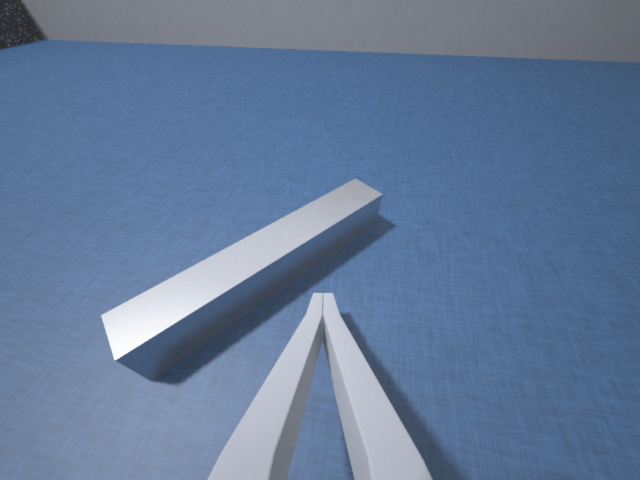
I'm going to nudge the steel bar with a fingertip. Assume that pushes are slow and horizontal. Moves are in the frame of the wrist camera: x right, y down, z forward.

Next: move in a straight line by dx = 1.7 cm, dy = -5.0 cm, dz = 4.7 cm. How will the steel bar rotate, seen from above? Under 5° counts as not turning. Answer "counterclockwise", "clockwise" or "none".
counterclockwise
